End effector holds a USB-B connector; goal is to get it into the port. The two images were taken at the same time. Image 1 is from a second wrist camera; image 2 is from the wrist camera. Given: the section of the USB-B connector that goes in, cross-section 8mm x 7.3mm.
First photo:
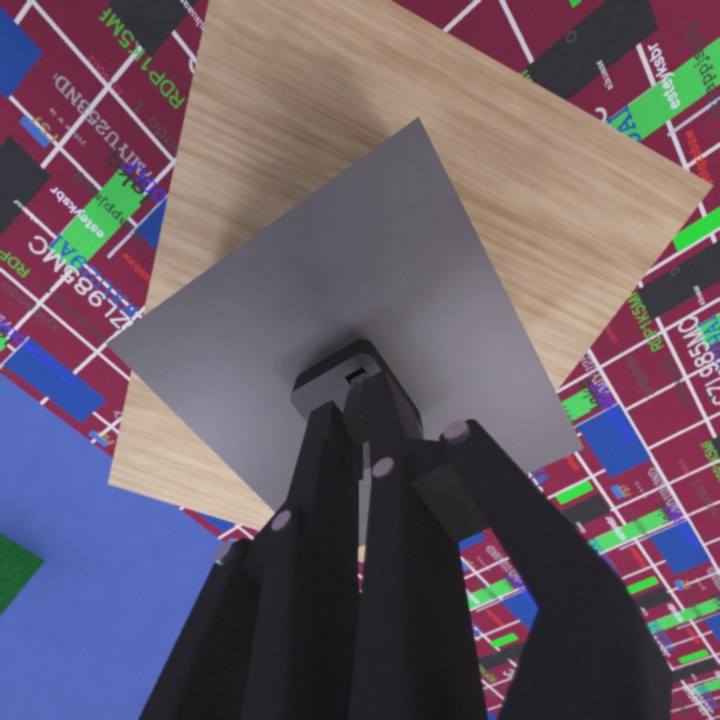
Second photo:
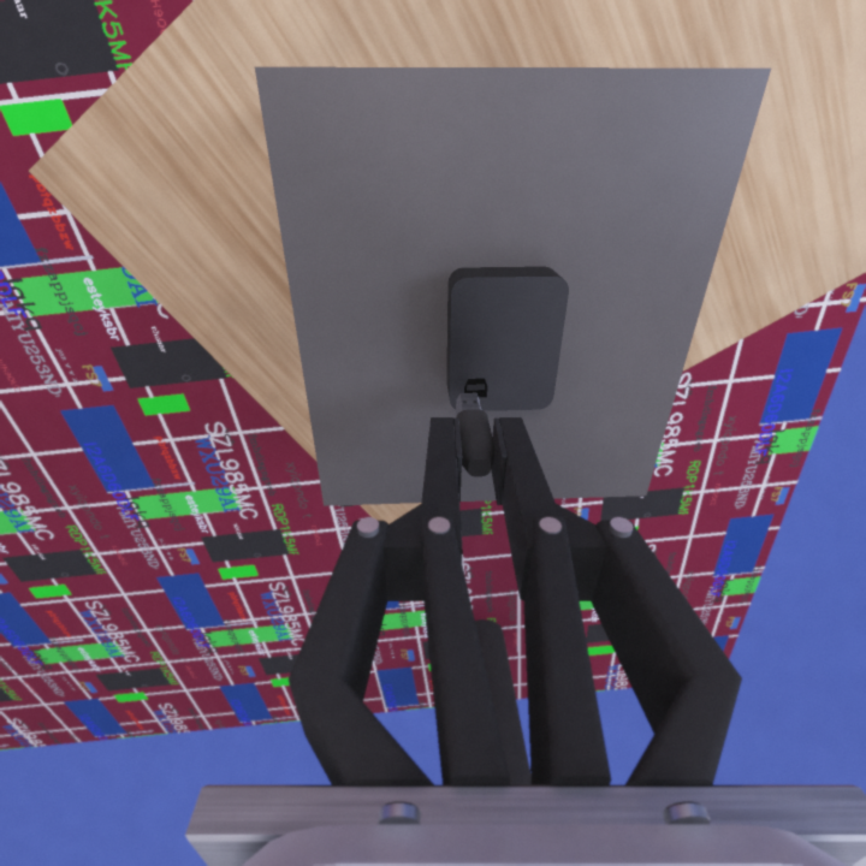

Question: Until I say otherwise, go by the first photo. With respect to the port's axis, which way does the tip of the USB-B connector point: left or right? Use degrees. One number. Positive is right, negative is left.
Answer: 3

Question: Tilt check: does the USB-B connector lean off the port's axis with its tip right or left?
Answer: Right

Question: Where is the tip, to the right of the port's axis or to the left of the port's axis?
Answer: Right

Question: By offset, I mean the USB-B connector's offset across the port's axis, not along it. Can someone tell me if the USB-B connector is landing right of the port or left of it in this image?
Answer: It's landing right of it.

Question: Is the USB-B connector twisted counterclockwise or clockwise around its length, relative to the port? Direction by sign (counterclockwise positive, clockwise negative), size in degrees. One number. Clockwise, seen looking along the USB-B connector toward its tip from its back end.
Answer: 0

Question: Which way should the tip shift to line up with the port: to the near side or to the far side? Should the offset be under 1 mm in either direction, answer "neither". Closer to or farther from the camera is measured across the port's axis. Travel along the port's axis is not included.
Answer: Far side

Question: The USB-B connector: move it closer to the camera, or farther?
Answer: Farther

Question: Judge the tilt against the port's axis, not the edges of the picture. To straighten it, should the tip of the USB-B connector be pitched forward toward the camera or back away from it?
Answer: The tip should be pitched forward toward the camera.
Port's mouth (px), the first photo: (358, 379)
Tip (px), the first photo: (366, 383)
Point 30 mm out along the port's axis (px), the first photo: (357, 424)
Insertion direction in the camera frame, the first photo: [0.01, -0.44, 0.90]
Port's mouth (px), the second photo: (476, 388)
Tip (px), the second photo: (467, 401)
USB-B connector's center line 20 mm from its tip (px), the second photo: (473, 437)
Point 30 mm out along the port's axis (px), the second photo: (488, 431)
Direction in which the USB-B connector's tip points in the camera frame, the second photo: [-0.04, -0.61, 0.79]
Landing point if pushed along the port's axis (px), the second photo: (465, 390)
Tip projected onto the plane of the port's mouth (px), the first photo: (366, 372)
